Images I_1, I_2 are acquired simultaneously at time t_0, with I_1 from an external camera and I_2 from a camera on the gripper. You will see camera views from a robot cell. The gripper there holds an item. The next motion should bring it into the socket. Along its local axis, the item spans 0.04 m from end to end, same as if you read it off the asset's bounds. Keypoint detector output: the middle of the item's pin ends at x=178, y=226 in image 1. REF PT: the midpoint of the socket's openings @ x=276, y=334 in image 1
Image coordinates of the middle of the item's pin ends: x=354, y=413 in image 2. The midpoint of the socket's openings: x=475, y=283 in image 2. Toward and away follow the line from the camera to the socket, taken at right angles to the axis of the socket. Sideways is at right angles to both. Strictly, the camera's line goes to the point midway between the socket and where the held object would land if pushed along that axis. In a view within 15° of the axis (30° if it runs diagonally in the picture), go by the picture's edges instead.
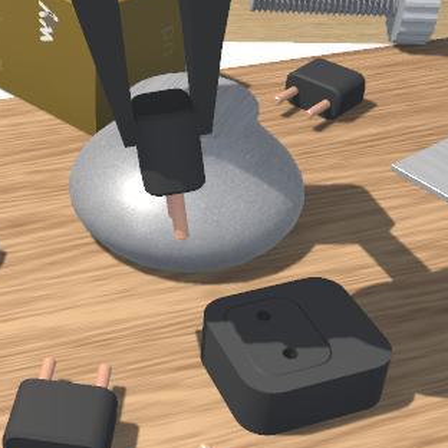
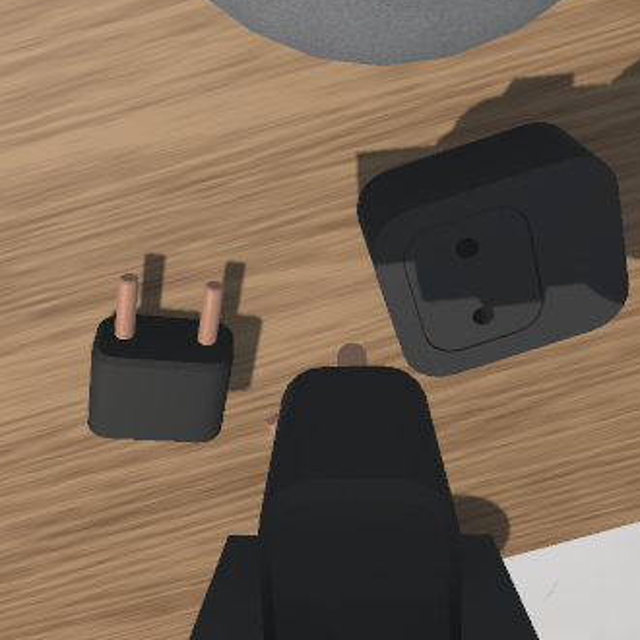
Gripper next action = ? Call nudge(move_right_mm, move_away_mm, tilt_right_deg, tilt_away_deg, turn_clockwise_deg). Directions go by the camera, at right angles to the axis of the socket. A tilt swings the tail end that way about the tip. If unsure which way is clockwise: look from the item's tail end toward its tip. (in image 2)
nudge(29.1, 18.8, 2, 18, -16)
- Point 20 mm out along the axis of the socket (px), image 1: x=283, y=288
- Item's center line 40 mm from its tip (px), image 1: x=161, y=103
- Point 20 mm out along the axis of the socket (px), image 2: x=511, y=343
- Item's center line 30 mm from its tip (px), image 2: x=359, y=562
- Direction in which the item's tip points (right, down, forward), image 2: [0.05, -0.16, 0.99]
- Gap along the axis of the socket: 40.3 mm
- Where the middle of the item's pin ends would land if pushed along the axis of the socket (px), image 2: x=321, y=266
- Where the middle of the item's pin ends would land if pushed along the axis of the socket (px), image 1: x=173, y=322
